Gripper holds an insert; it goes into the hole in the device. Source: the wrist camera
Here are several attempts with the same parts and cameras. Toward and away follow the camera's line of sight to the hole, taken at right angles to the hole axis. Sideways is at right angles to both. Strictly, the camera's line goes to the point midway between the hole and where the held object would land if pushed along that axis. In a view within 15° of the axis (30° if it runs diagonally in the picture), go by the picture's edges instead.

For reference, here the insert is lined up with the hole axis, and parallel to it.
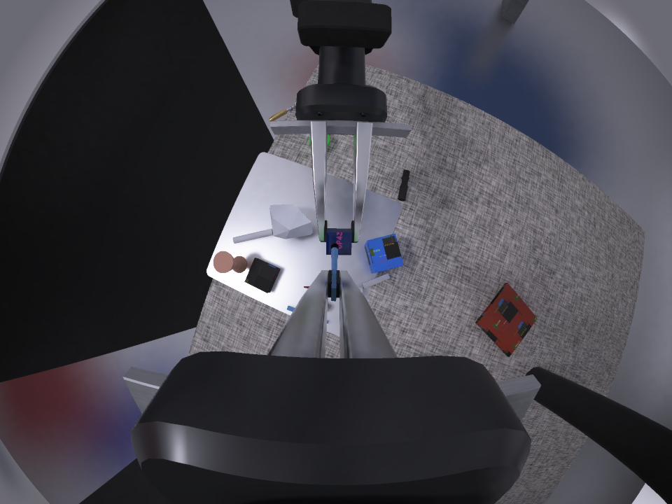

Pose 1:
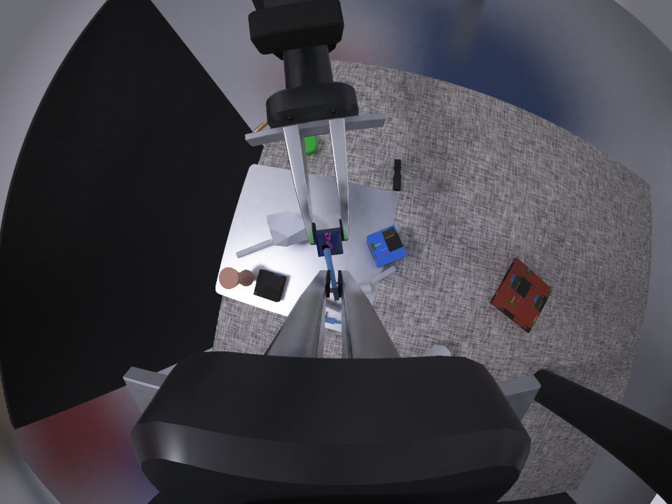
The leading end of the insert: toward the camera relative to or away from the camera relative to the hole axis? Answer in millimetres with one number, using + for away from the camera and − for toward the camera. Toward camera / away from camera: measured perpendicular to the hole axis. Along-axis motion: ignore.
0.0
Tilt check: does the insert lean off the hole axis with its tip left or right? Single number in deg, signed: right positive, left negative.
-5
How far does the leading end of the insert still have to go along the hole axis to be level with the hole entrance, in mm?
Unclear at this size: roughly 4 to 26 mm. A closer look would settle it.

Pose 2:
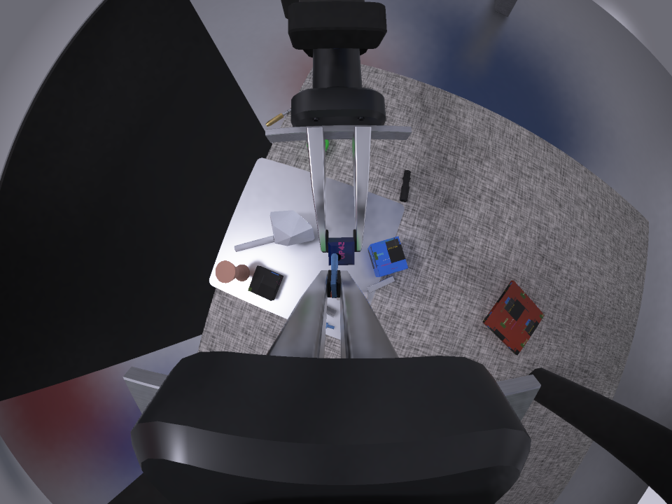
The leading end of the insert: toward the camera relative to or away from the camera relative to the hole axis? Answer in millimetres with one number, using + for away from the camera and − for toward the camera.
-0.7
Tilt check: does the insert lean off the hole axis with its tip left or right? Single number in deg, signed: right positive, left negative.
0
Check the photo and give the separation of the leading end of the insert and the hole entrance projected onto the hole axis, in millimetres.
0.4 mm

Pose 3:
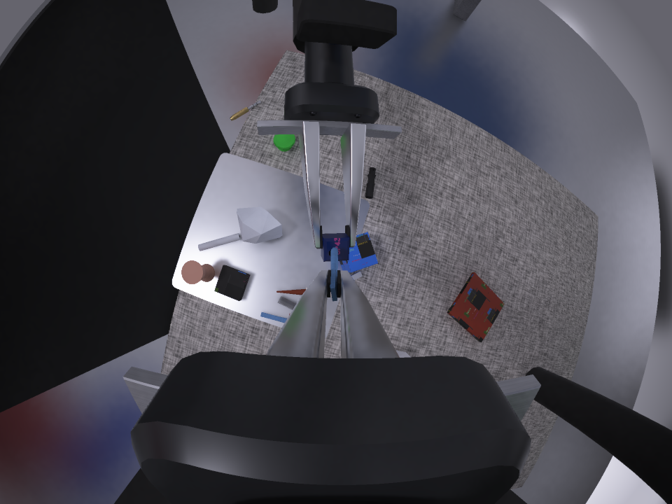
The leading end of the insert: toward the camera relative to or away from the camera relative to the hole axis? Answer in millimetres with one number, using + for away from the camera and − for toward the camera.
-1.5
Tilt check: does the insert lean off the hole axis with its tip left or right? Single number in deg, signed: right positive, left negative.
9
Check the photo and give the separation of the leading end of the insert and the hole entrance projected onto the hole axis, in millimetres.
0.6 mm
